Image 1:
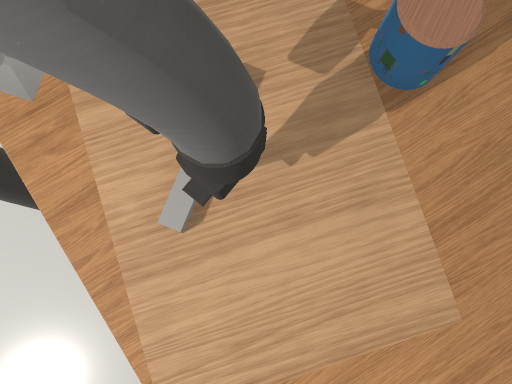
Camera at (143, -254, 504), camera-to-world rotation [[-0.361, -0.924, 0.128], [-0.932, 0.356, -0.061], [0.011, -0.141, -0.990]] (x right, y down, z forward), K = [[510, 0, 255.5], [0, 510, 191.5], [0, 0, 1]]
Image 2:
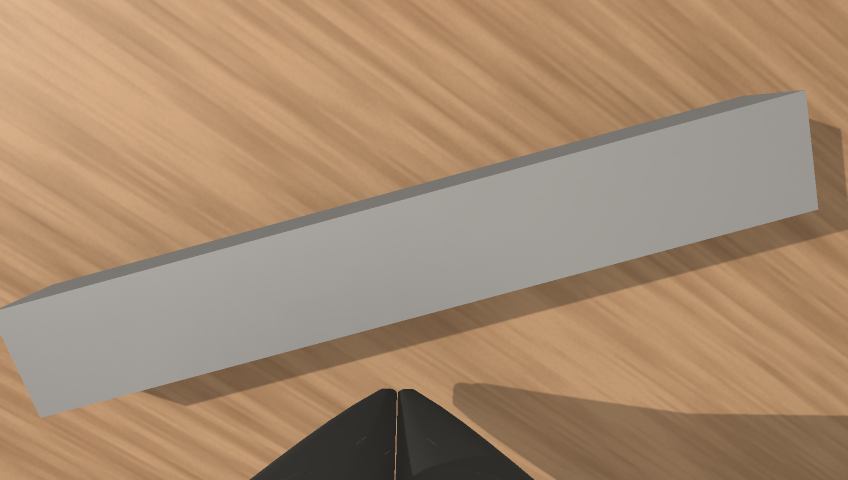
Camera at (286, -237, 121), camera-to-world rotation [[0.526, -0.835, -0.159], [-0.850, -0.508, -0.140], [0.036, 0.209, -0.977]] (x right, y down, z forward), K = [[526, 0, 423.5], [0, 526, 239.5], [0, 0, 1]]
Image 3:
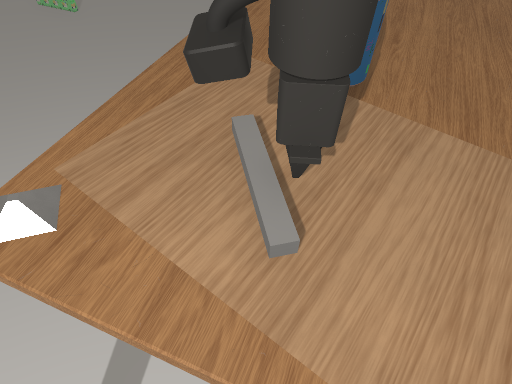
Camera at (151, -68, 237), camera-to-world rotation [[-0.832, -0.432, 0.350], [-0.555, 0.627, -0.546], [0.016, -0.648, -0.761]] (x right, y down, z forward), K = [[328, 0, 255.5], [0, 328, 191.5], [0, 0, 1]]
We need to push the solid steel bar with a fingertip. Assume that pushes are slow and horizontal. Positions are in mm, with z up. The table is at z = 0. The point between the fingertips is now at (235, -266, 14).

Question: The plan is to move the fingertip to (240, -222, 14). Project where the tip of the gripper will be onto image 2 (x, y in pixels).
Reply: (229, 281)

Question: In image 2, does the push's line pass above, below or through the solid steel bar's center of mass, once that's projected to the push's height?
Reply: Below it

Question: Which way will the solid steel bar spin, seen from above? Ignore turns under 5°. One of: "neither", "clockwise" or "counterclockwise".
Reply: clockwise
